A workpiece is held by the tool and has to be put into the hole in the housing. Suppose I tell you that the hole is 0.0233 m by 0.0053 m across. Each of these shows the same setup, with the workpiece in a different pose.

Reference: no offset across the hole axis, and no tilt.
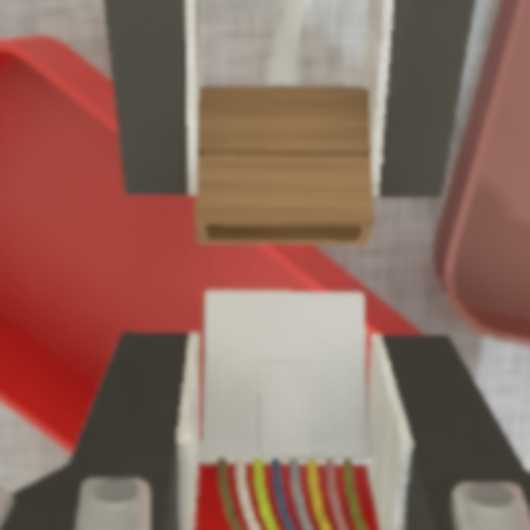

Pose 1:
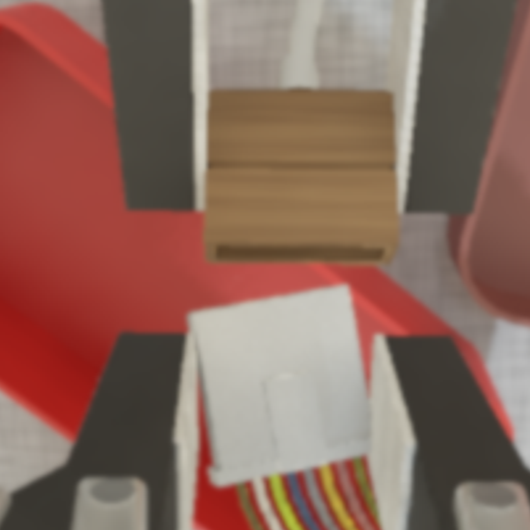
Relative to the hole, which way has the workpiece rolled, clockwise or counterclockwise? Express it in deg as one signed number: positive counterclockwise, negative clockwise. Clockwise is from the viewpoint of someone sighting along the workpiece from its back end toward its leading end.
-10.2
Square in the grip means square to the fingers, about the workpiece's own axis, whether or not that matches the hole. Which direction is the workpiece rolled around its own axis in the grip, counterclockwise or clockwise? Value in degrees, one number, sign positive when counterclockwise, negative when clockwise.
-11.9

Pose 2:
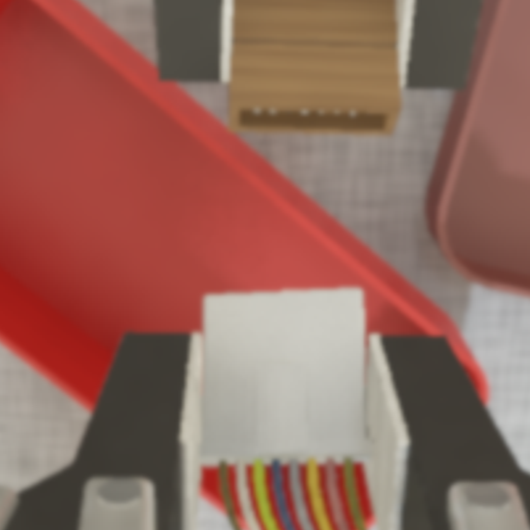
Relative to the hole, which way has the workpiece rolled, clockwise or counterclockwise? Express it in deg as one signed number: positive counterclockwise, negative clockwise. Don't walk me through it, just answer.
10.9
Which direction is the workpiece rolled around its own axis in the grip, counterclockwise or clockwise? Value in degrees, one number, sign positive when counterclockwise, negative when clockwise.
8.9

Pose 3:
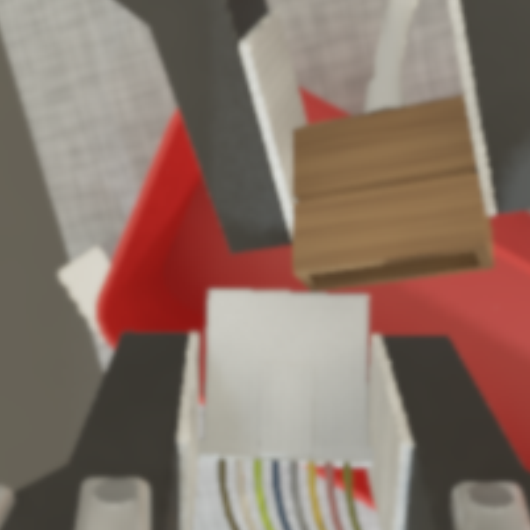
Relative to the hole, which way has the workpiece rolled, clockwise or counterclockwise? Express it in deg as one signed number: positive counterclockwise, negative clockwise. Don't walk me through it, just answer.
-21.6
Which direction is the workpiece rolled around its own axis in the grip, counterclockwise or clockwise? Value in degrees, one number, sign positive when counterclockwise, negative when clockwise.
0.0
